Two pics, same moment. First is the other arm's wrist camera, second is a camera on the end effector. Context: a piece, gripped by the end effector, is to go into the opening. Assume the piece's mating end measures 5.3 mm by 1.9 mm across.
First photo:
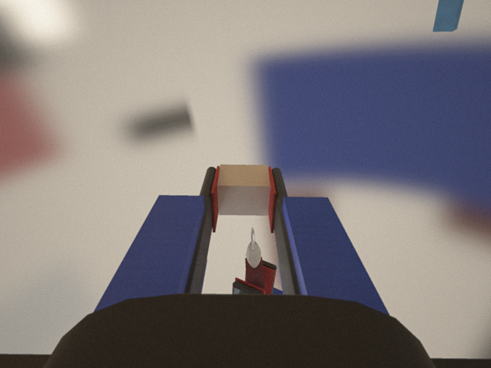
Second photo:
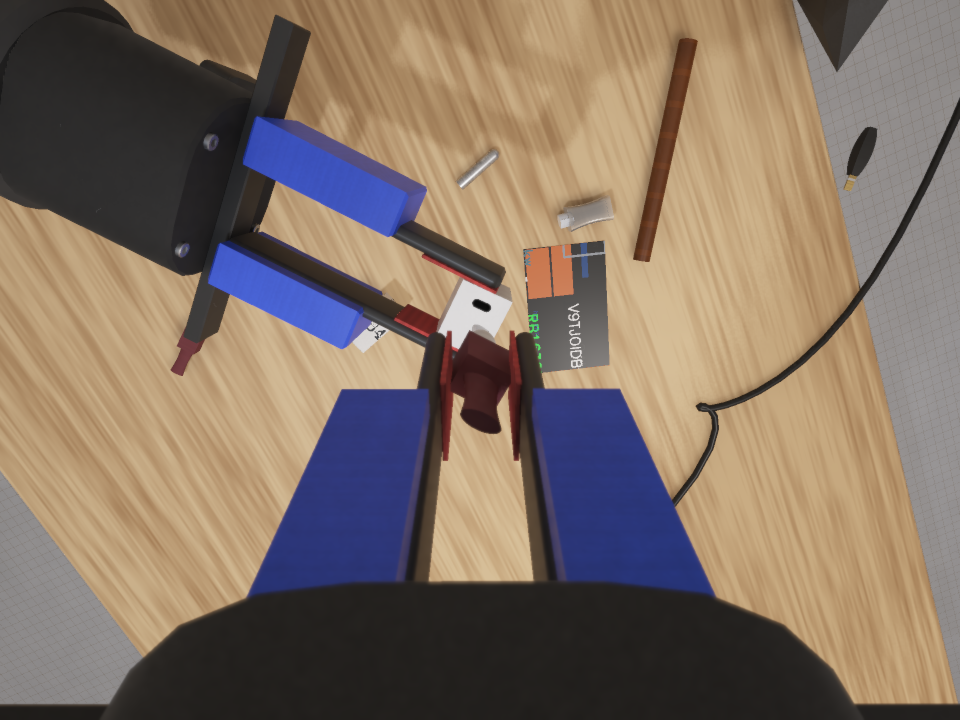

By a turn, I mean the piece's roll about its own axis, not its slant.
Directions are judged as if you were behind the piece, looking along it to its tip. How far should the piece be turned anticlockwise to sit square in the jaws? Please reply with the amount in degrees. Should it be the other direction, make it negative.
28.3

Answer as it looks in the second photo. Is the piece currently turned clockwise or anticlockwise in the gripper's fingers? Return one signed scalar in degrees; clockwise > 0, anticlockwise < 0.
28.3

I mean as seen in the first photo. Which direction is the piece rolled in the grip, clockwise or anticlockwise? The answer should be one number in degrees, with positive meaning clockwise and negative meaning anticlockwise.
-28.3

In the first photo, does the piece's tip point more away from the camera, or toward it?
toward
